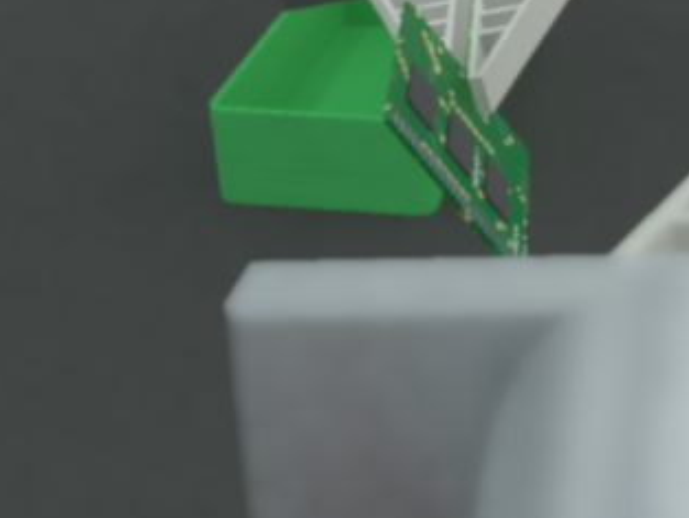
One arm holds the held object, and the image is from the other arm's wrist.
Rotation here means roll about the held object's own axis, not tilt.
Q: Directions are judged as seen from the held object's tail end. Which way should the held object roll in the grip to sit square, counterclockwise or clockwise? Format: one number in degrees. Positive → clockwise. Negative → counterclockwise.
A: -19
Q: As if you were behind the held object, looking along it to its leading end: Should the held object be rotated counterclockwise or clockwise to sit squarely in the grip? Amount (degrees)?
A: 19 deg counterclockwise
